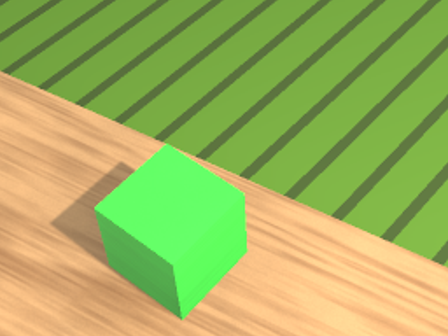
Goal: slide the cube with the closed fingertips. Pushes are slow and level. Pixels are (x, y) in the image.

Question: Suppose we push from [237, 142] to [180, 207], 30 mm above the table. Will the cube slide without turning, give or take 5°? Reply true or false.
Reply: true
